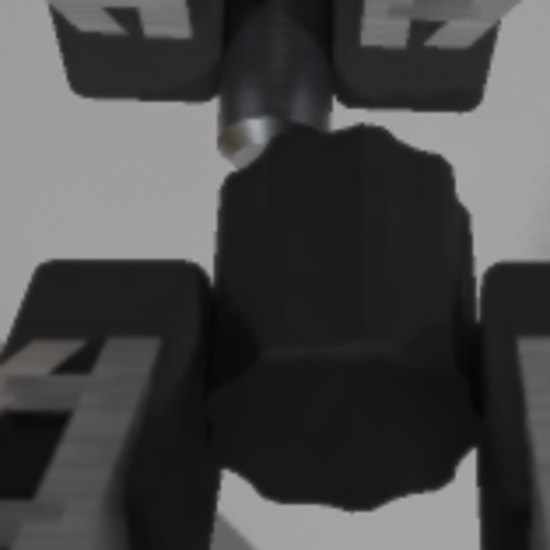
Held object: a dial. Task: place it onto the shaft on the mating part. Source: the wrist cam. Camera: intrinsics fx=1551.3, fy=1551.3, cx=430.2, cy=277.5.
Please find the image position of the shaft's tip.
(273, 161)

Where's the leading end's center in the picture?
(343, 214)

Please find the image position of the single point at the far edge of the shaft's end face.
(273, 180)

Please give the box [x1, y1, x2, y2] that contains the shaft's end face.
[232, 142, 313, 180]

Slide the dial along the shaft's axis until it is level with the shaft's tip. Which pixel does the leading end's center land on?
(344, 166)

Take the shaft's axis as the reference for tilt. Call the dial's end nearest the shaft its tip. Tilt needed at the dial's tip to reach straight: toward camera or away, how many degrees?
Toward, 18°

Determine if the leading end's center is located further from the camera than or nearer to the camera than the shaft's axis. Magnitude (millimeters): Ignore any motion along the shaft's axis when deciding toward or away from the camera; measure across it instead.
further, 0.2 mm

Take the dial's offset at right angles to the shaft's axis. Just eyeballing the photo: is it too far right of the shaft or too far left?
It's too far right.
